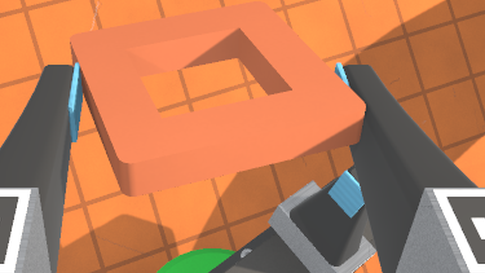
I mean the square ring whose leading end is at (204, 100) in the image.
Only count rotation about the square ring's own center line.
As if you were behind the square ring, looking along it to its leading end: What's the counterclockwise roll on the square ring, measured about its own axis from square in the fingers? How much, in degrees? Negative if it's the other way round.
17
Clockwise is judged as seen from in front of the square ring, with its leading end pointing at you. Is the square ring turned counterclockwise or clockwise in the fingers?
clockwise
